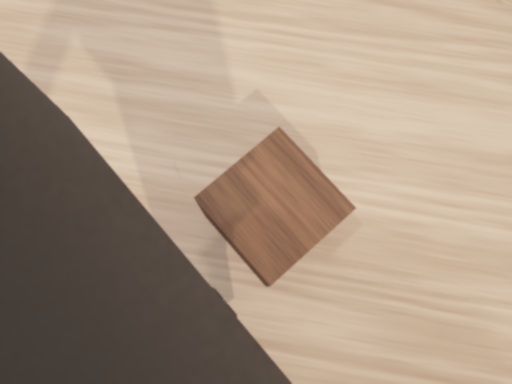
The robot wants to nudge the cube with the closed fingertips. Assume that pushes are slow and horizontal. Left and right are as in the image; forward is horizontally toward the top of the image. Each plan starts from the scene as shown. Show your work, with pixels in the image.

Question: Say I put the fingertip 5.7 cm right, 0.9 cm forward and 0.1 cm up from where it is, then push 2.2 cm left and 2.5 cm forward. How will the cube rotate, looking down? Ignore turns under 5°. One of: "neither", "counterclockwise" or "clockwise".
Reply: Center of mass: (272, 212)
Path: (341, 296) to (288, 237)
The line of the push goes through the center of mass.
That leaves almost no lever to turn it.
Answer: neither

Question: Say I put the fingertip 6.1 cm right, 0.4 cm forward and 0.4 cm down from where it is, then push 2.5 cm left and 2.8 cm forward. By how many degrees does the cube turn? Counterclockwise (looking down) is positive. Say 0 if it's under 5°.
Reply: Center of mass: (272, 212)
Path: (350, 309) to (291, 243)
The line of the push goes through the center of mass.
That leaves almost no lever to turn it.
Answer: 0

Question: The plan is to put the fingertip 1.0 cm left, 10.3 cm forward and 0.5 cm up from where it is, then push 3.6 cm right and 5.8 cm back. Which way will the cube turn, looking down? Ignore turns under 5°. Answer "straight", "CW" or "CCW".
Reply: Center of mass: (272, 212)
Path: (188, 86) to (268, 211)
The line of the push goes through the center of mass.
That leaves almost no lever to turn it.
Answer: straight
